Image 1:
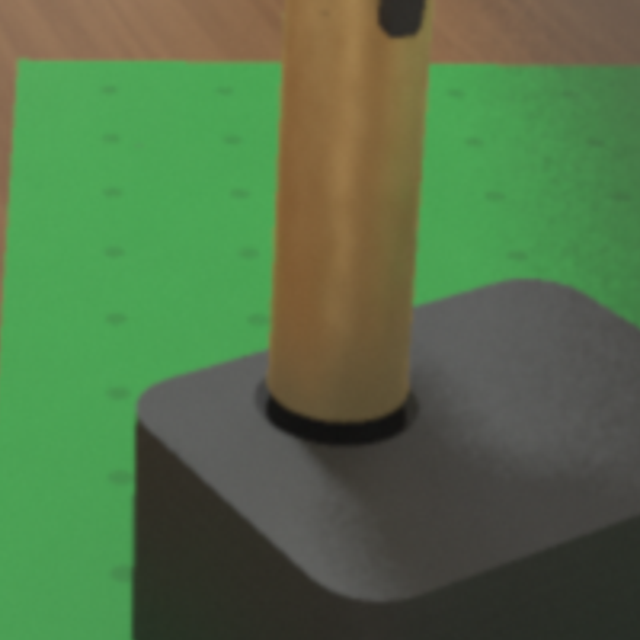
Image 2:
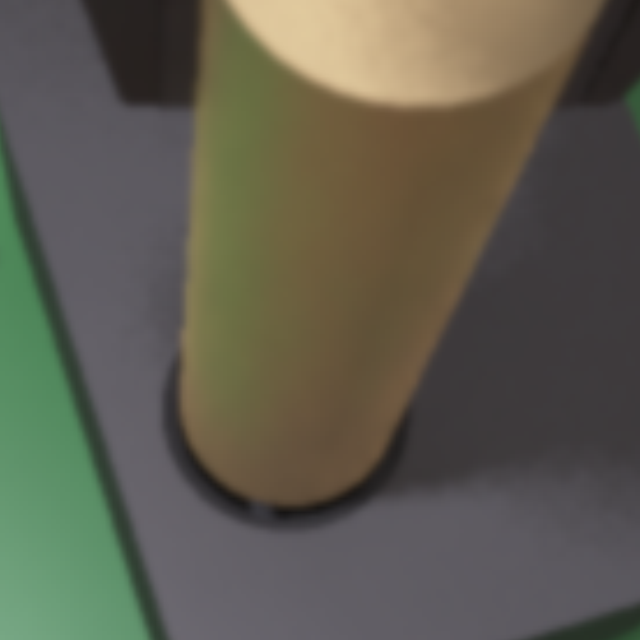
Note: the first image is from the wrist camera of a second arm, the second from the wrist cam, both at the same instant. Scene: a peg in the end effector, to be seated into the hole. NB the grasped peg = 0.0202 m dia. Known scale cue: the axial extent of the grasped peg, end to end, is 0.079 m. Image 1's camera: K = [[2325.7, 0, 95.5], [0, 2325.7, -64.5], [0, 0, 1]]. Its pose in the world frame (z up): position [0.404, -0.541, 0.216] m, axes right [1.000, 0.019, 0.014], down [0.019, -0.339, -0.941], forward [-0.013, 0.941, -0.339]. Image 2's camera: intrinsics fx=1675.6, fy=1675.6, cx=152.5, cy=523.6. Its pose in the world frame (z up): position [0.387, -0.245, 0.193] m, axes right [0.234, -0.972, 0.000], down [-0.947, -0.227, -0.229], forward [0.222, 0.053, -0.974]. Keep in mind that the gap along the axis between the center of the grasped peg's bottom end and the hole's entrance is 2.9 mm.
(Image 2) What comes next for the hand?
It's lined up and straight, so guide it straight in.
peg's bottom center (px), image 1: x=337, y=384
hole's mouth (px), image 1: x=336, y=401
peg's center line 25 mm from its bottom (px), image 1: x=345, y=229
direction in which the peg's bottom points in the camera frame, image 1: [-0.01, 0.94, 0.34]
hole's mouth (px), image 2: x=285, y=410
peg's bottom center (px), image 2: x=288, y=401
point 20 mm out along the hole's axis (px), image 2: x=304, y=340
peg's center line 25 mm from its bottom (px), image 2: x=312, y=307
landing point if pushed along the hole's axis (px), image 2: x=285, y=410
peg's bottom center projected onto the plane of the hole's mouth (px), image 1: x=336, y=401
